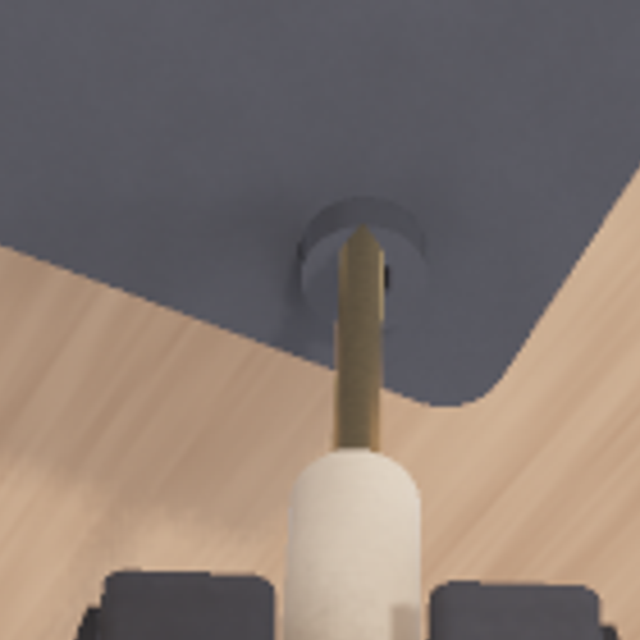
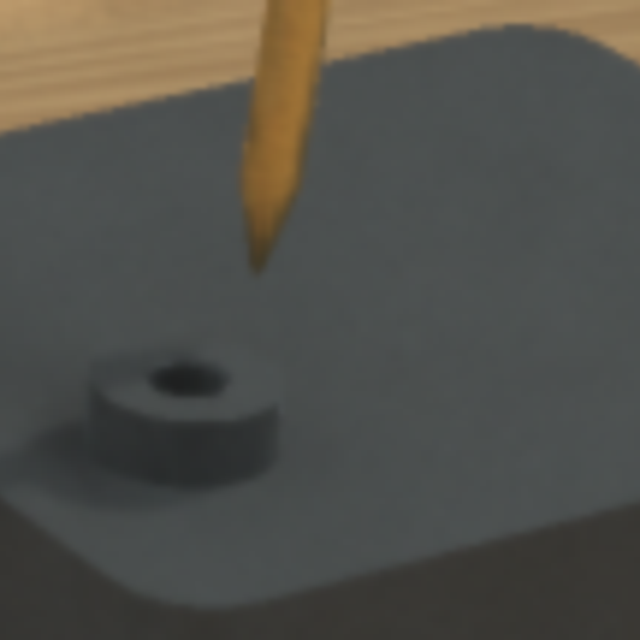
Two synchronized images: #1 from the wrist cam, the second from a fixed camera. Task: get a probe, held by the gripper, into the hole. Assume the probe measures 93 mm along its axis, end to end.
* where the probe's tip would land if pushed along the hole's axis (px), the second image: (250, 329)
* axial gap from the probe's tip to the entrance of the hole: 3 mm

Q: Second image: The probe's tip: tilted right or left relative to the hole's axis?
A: left

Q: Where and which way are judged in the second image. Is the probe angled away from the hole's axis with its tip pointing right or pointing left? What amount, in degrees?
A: left, 3 deg
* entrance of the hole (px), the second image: (187, 378)

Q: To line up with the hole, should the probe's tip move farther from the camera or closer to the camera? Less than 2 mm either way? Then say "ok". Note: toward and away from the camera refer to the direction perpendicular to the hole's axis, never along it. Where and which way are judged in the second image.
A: closer
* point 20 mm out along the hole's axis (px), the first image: (370, 466)
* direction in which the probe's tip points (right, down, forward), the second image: [-0.11, 0.89, 0.44]
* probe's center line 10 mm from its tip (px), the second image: (288, 65)
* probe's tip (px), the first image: (362, 226)
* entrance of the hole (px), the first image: (364, 280)
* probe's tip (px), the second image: (256, 275)
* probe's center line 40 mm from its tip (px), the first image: (353, 547)

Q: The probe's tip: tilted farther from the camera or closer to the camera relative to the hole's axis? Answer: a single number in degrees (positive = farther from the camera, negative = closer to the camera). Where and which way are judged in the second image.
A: -10

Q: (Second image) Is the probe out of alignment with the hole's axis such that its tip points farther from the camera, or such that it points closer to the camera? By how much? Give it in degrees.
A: closer, 10 deg
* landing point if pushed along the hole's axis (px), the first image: (361, 202)

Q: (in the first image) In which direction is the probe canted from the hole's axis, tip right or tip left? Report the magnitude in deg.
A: right, 1 deg

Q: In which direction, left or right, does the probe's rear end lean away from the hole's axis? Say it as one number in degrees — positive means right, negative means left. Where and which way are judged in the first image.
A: -1
